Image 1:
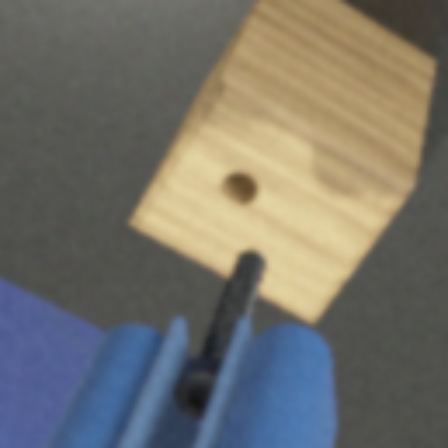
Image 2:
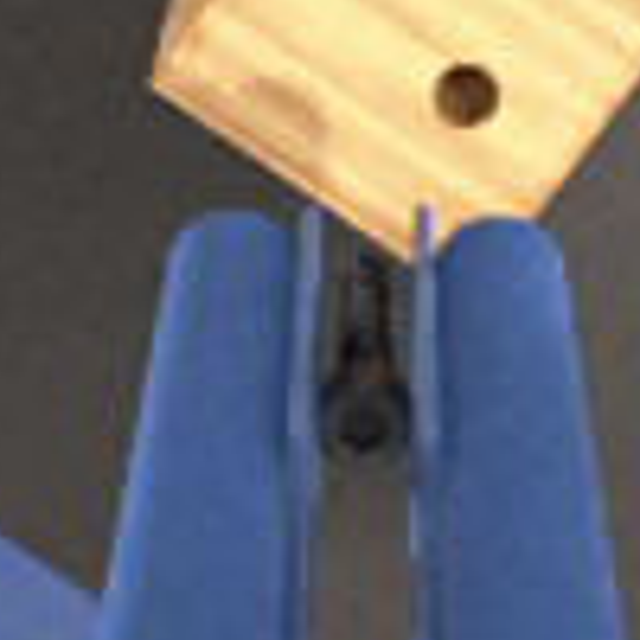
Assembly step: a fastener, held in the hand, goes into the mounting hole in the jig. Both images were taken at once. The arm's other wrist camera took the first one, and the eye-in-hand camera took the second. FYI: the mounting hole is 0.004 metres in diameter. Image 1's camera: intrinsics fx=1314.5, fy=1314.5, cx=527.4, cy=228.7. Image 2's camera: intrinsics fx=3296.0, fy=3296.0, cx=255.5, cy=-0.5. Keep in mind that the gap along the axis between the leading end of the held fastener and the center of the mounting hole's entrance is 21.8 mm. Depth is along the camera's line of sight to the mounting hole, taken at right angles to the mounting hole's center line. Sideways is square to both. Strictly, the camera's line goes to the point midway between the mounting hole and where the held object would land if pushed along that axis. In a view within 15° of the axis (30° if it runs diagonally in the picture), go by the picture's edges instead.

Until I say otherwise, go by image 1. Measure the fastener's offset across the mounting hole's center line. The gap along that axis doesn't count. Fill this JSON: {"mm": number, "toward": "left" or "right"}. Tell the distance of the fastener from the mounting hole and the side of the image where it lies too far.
{"mm": 4, "toward": "right"}
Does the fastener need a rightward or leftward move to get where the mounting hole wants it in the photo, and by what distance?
Leftward, 4 mm
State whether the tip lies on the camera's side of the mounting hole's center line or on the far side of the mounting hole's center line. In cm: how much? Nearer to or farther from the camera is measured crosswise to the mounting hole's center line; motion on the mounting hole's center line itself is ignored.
0.6 cm to the camera's side
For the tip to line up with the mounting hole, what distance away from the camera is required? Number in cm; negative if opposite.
0.6
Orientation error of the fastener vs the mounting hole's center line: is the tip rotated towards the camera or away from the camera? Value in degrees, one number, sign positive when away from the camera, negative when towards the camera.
2
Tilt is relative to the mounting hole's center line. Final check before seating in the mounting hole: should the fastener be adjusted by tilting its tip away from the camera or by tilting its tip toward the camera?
It should be adjusted by tilting its tip 2° toward the camera.
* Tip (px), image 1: (252, 261)
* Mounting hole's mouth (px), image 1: (239, 189)
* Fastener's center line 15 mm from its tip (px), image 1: (218, 354)
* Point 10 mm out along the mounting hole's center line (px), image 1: (219, 236)
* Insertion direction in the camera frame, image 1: [0.01, -0.51, 0.86]
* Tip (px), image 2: (365, 278)
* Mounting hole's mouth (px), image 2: (466, 96)
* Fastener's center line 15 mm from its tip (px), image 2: (364, 379)
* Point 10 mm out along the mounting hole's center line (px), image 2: (472, 140)
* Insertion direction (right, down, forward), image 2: [0.03, -0.22, 0.97]
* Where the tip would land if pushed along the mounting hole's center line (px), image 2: (364, 166)
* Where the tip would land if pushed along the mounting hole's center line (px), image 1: (291, 153)
